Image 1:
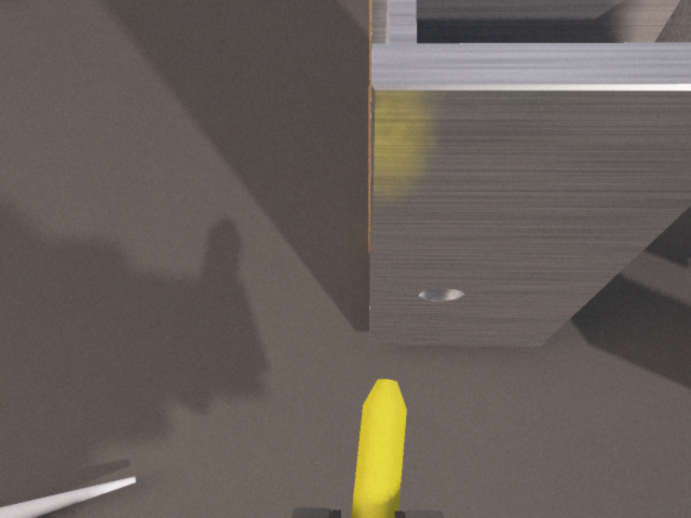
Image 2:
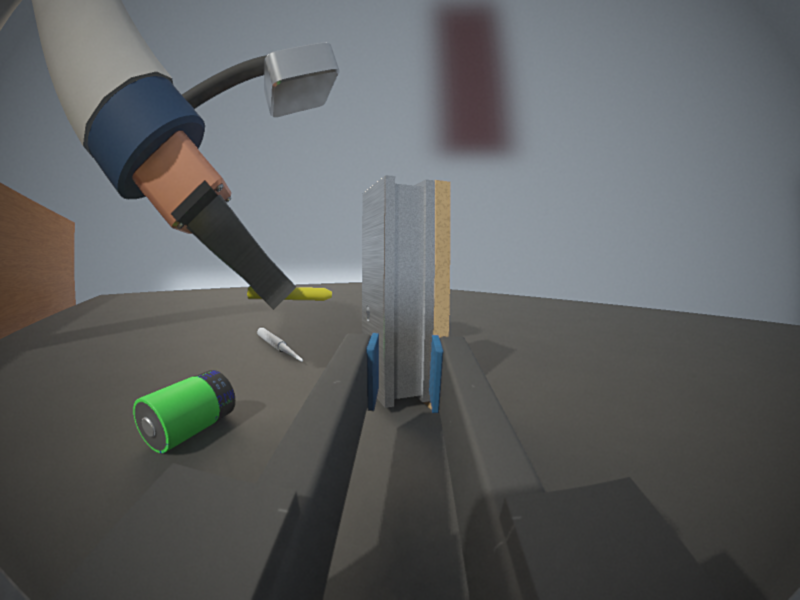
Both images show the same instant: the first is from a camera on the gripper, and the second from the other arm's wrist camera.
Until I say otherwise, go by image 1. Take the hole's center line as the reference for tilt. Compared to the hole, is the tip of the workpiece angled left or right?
Right.

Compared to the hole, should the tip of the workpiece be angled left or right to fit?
Left.

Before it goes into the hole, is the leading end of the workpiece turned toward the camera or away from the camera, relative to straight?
away

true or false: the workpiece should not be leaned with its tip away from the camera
true

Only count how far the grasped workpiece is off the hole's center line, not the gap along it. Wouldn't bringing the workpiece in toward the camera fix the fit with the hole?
No

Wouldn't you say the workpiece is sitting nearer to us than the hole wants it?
Yes
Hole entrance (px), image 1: [441, 295]
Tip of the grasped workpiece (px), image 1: [387, 381]
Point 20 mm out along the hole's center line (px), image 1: [444, 395]
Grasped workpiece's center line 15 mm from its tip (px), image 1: [379, 468]
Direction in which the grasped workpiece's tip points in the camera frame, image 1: [0.11, -0.92, 0.37]
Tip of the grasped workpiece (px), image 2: [331, 294]
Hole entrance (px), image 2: [367, 313]
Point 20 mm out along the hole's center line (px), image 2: [333, 314]
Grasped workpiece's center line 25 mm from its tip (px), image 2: [290, 293]
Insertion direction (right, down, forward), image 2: [0.94, -0.03, 0.35]
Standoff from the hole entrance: 19 mm
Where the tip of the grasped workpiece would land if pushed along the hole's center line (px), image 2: [362, 293]
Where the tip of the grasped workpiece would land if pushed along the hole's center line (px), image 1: [387, 278]

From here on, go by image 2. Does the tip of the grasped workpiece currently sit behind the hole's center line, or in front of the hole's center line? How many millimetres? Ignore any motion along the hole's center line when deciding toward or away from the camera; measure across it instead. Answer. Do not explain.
10 mm behind

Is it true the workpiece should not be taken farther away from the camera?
Yes
